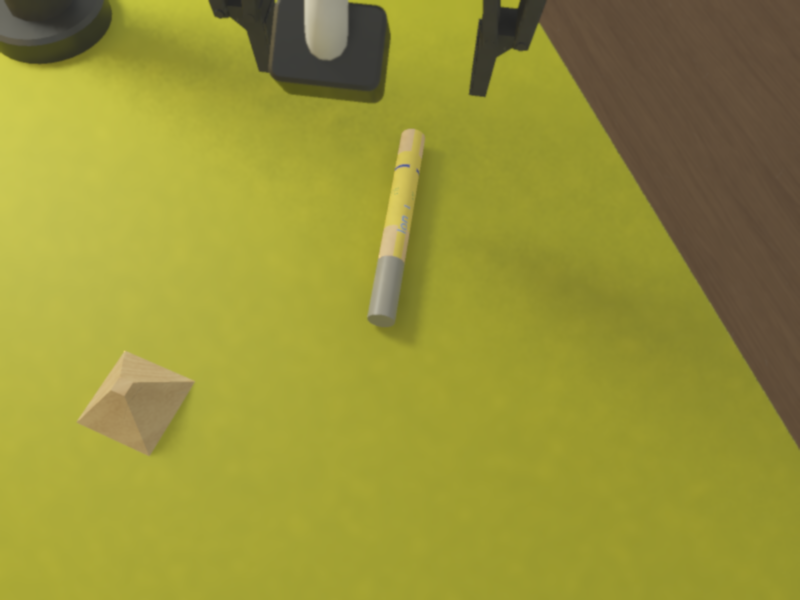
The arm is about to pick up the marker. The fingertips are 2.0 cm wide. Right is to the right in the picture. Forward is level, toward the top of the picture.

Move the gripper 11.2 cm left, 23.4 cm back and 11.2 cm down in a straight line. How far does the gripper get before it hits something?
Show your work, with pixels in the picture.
Path of the gripper's tip: (374, 71) to (152, 563)
Height above the table: 10.1 cm to -1.2 cm
After 19.3 cm, a finger hits the pyramid at (129, 388).
Answer: About 19.3 cm
